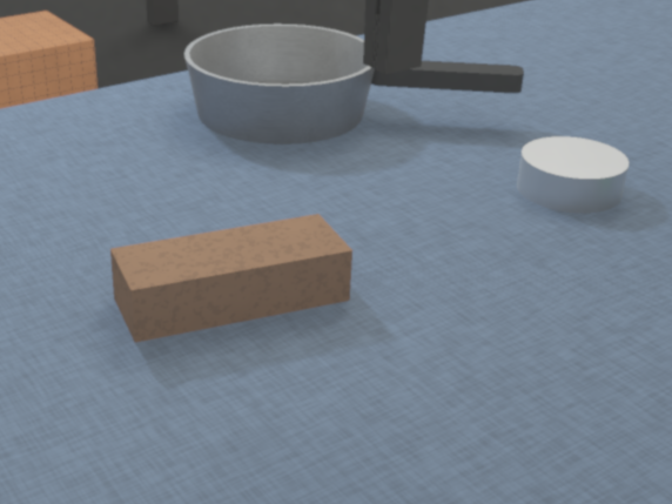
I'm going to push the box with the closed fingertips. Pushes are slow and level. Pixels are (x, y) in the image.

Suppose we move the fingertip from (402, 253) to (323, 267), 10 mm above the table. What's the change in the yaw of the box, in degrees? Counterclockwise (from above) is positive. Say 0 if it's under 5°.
0
